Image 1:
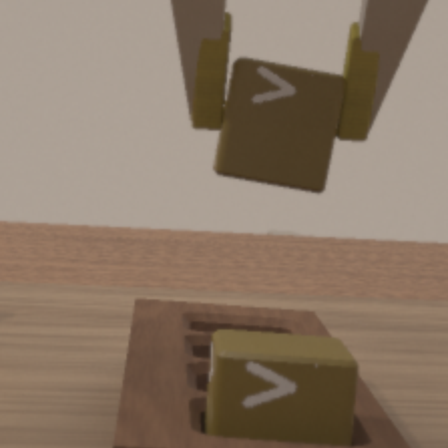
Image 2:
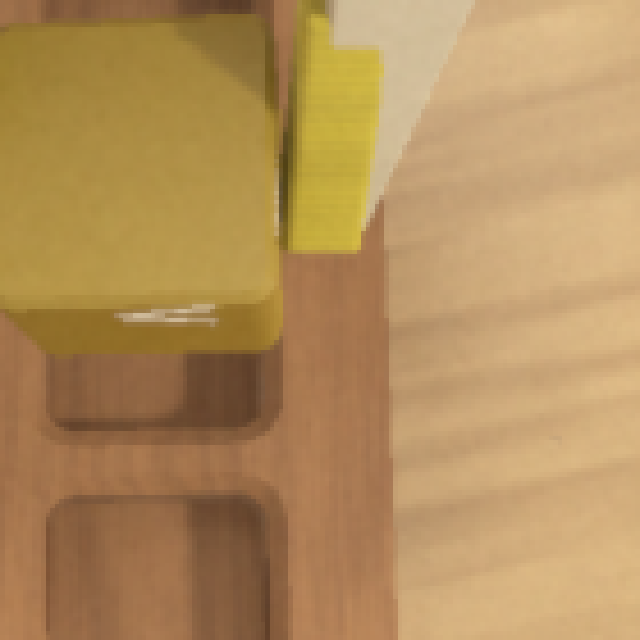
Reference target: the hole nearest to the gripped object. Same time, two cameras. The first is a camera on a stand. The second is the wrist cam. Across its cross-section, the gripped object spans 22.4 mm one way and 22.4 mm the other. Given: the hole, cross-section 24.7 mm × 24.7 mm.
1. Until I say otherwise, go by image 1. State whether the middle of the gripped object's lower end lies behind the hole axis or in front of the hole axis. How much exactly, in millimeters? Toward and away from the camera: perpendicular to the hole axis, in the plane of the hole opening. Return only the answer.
0 mm
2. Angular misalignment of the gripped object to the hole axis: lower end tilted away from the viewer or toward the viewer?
toward
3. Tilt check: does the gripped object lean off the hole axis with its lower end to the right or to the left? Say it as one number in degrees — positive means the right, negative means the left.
-6
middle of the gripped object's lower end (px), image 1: (266, 183)
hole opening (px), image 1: (251, 349)
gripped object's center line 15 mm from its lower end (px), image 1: (280, 110)
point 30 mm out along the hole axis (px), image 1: (264, 207)
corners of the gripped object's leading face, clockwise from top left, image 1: (215, 173), (310, 190), (320, 194), (218, 175)
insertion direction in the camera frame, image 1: [-0.08, 0.98, 0.16]
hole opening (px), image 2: (152, 317)
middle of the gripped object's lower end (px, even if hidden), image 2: (156, 231)
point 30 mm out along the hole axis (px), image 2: (155, 250)
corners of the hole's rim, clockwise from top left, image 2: (40, 212), (261, 207), (266, 425), (43, 429)
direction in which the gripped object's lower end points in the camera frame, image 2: [0.11, 0.06, 0.99]
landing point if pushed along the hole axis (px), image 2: (152, 314)
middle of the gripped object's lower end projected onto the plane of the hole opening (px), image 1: (251, 349)
